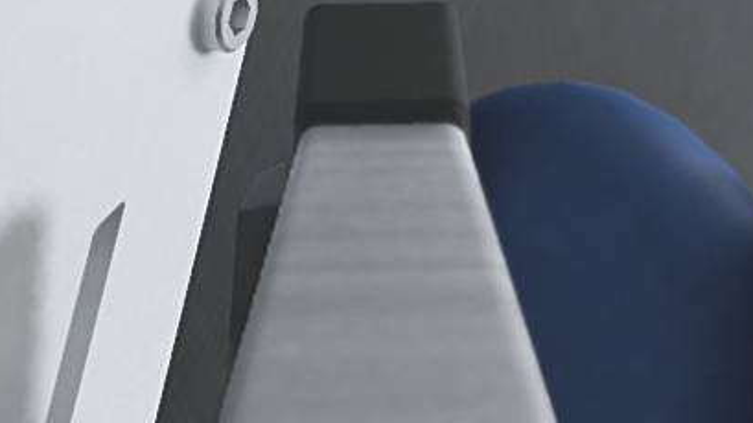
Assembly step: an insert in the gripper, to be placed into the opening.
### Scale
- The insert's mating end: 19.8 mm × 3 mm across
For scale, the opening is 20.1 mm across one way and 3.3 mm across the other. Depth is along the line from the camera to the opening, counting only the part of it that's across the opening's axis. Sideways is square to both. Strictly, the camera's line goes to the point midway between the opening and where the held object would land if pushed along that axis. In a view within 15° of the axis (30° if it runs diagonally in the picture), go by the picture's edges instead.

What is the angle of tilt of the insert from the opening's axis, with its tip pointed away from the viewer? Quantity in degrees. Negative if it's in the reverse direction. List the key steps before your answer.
Tip at (241, 294)
30 mm back along its center line: (662, 410)
If it were straight, that would be at (662, 411)
The difference has a component of 0.1 px toward the viewer
At about 3.17 px/mm, that's 0.1 / 3.17 = 0.0 mm
Its back end leans asin(0.0 / 30) = 0° that way
Answer: 0
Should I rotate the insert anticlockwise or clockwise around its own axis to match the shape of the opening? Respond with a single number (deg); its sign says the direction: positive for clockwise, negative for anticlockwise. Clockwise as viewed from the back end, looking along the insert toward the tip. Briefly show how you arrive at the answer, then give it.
Across its tip, its midline runs from (233, 404) to (249, 181)
Matched to the opening, that would run from (213, 414) to (268, 176)
So it's rolled about 20° anticlockwise
Answer: 20
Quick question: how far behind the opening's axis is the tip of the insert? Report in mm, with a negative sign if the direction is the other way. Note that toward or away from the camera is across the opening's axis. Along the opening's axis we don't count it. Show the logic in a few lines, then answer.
Tip at (241, 294), opening at (78, 342)
Gap along the axis ≈ 10.3 mm
Pushed straight in, it lands at (117, 259)
Its miss has a component of 10.5 px away from the viewer
Scale that way ≈ 7.3 px/mm
Offset = 10.5 / 7.3 = 1.4 mm
Answer: 1.4
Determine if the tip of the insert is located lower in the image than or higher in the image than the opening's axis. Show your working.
Tip at (241, 294), opening at (78, 342)
Gap along the axis ≈ 10.3 mm
Pushed straight in, it lands at (117, 259)
Its miss has a component of 91.1 px toward the top of the picture
Scale that way ≈ 14.79 px/mm
Offset = 91.1 / 14.79 = 6.2 mm
Answer: Higher
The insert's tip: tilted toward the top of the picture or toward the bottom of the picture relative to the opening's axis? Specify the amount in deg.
0°
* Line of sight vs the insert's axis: 64°
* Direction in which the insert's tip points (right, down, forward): [-0.91, -0.14, 0.39]
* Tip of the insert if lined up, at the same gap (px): (204, 381)
